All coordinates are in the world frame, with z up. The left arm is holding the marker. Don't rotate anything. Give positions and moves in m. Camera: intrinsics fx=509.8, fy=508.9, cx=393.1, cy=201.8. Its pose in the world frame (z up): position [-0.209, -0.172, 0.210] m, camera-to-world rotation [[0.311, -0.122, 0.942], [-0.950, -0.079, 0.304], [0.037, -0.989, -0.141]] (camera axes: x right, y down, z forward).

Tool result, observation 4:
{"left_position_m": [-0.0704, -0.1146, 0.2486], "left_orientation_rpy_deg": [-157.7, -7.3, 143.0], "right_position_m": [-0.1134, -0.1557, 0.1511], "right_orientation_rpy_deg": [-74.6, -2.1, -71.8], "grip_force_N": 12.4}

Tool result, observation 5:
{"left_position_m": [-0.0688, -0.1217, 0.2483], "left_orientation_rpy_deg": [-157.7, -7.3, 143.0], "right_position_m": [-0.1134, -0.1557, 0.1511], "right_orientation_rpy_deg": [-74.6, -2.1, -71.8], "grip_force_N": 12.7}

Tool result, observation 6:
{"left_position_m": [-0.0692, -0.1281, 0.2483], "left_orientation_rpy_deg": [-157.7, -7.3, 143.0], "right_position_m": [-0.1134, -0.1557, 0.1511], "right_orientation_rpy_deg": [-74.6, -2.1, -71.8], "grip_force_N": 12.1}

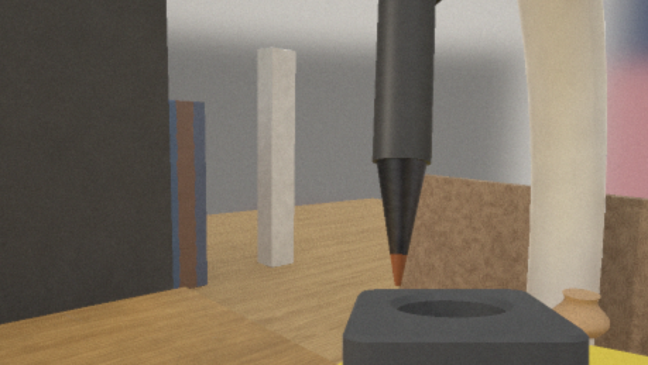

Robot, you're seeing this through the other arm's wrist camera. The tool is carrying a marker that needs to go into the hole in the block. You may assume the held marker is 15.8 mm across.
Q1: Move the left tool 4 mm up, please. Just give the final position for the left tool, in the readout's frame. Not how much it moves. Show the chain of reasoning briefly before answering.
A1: Now at [-0.0692, -0.1281, 0.2483]
Move by [0.0000, 0.0000, 0.0040]
x: -0.0692 + 0.0000 = -0.0692
y: -0.1281 + 0.0000 = -0.1281
z: 0.2483 + 0.0040 = 0.2523
=> [-0.0692, -0.1281, 0.2523]
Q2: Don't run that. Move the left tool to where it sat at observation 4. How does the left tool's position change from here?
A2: [-0.0012, 0.0135, 0.0003]
